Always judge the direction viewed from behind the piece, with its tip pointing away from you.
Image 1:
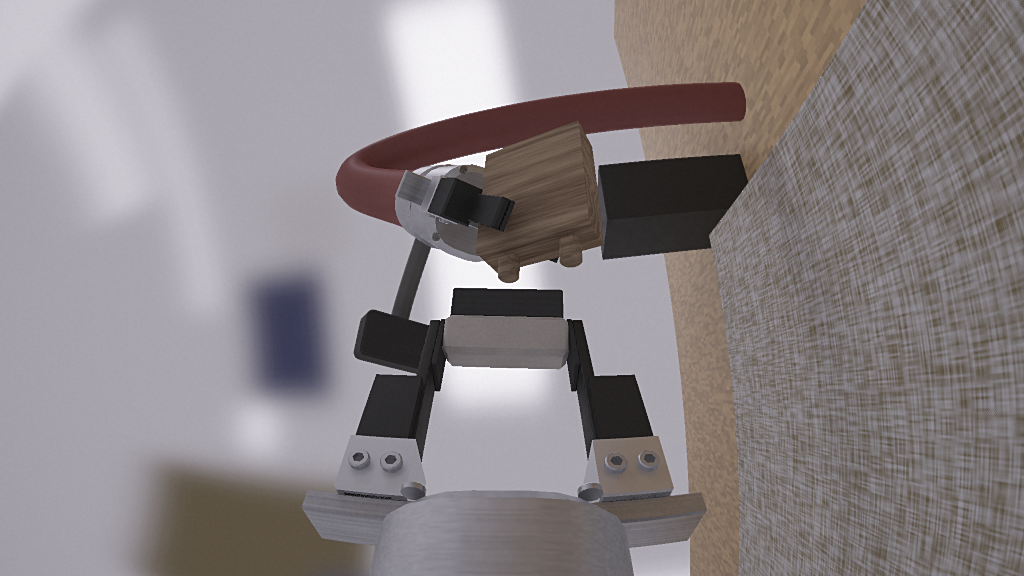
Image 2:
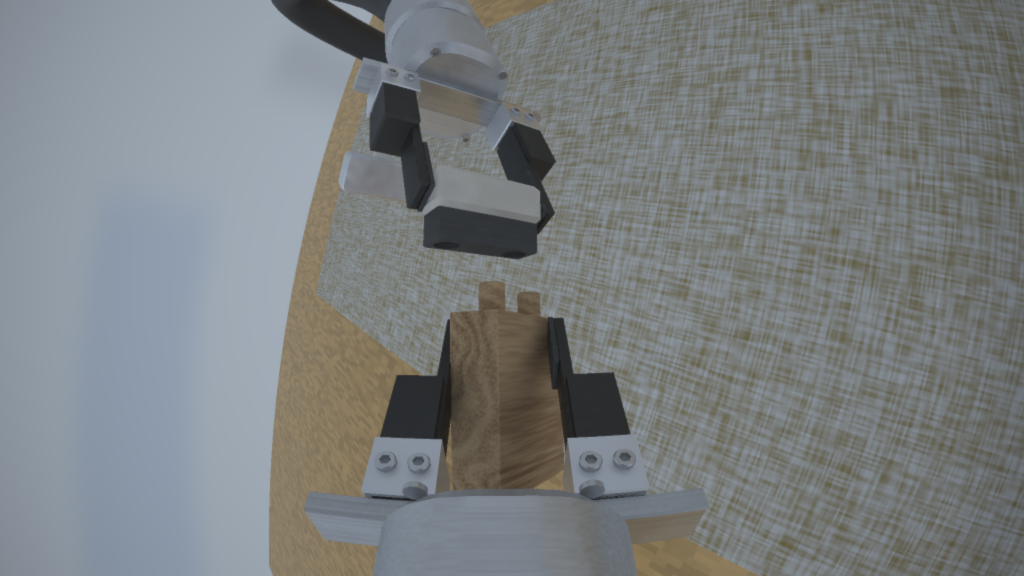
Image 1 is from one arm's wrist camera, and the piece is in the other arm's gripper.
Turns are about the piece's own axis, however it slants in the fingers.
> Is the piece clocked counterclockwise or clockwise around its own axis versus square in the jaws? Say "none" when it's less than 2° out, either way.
counterclockwise
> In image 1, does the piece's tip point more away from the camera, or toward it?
toward
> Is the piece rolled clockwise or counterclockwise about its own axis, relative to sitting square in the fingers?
counterclockwise
